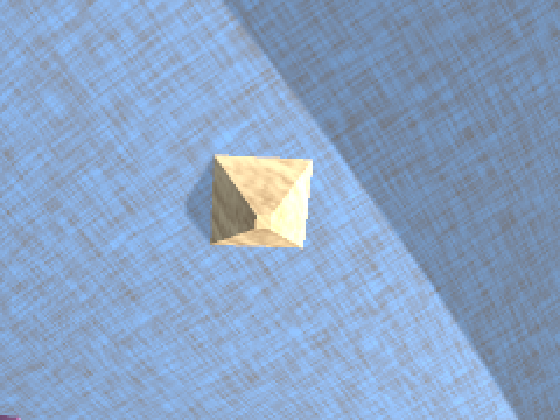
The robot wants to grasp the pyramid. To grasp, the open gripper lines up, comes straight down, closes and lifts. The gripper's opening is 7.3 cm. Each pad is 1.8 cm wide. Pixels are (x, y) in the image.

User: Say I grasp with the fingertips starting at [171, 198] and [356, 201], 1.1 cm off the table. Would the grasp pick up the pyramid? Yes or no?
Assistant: No
